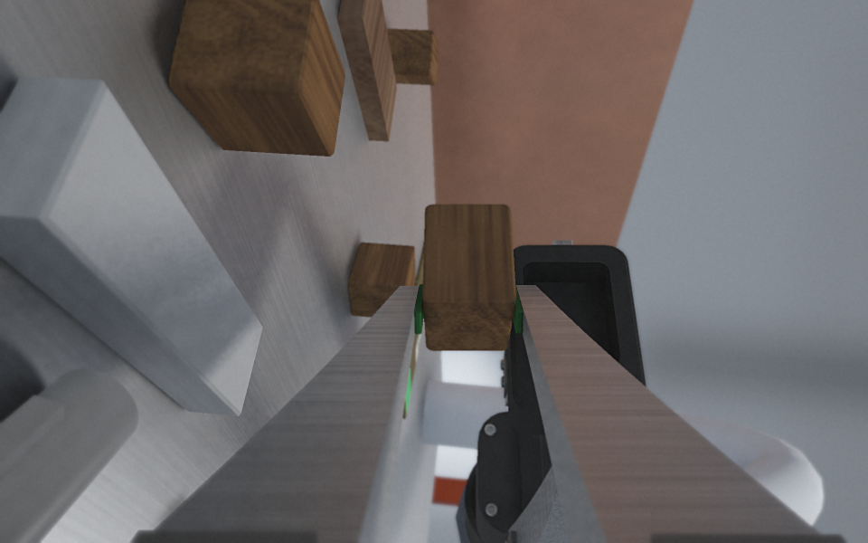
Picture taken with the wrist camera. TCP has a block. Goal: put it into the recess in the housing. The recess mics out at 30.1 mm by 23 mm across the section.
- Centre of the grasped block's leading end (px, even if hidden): (466, 304)
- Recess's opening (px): (569, 311)
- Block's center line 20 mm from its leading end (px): (468, 260)
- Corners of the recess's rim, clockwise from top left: (522, 262), (608, 262), (621, 366), (527, 365)
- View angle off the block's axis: 31°
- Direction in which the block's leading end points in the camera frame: [0.02, 0.55, 0.83]
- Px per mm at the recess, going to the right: 4.0
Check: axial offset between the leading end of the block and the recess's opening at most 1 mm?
Yes
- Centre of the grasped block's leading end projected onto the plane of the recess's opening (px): (466, 305)
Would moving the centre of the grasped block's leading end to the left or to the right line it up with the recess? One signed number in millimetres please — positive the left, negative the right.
-26.5
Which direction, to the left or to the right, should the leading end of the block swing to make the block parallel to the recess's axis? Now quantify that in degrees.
0°
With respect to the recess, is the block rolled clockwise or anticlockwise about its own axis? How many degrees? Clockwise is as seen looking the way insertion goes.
Anticlockwise, 1°
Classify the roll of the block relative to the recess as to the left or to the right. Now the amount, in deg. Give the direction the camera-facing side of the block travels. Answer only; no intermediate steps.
Right, 1°
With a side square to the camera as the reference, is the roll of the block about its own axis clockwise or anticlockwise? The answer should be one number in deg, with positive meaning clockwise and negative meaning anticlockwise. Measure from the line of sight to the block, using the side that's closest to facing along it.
-3
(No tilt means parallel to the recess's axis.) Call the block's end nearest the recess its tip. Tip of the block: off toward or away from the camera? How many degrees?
Toward, 3°
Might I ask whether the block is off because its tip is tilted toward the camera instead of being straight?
Yes
